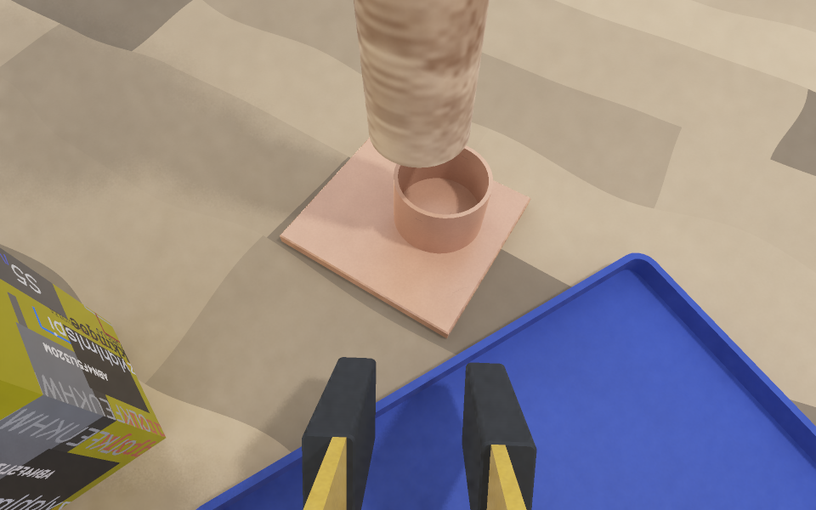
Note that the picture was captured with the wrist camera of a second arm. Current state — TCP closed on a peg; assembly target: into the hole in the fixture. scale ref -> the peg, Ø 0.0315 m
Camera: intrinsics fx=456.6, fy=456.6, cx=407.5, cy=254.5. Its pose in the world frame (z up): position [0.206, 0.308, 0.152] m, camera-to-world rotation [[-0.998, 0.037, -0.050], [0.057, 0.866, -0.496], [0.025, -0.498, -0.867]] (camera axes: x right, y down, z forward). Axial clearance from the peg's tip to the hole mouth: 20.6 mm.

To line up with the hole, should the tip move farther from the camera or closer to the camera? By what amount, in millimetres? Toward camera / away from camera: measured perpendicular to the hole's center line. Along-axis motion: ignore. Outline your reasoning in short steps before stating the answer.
Tip at (419, 128), hole at (443, 177)
Gap along the axis ≈ 20.6 mm
Pushed straight in, it lands at (416, 172)
Its miss has a component of 2.2 px farther from the camera
Scale that way ≈ 2.23 px/mm
Offset = 2.2 / 2.23 = 1.0 mm
Final answer: 1.0 mm closer
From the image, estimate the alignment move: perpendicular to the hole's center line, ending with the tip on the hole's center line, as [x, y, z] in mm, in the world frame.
[-9.2, 2.5, 0.0]
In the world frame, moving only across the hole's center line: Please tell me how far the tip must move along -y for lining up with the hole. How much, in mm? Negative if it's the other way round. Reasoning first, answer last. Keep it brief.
Move right ≈ 9.5 mm, along [-0.99, 0.16, 0.00]
Move farther from the camera ≈ -1.0 mm, along [-0.16, -0.99, 0.00]
y: 9.5 × 0.16 + -1.0 × -0.99 = 2.5 mm
Final answer: -2.5
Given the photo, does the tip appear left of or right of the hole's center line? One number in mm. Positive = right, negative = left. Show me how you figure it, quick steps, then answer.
Tip at (419, 128), hole at (443, 177)
Gap along the axis ≈ 20.6 mm
Pushed straight in, it lands at (416, 172)
Its miss has a component of 27.2 px left
Scale that way ≈ 2.87 px/mm
Offset = 27.2 / 2.87 = 9.5 mm
Final answer: -9.5
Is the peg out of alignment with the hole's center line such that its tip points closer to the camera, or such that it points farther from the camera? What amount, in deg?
0°
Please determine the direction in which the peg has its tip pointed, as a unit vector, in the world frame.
[-0.04, 0.01, -1.00]
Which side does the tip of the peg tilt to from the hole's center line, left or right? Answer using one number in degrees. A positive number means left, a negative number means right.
-2
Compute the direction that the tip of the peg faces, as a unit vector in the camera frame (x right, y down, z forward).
[0.01, 0.50, 0.86]
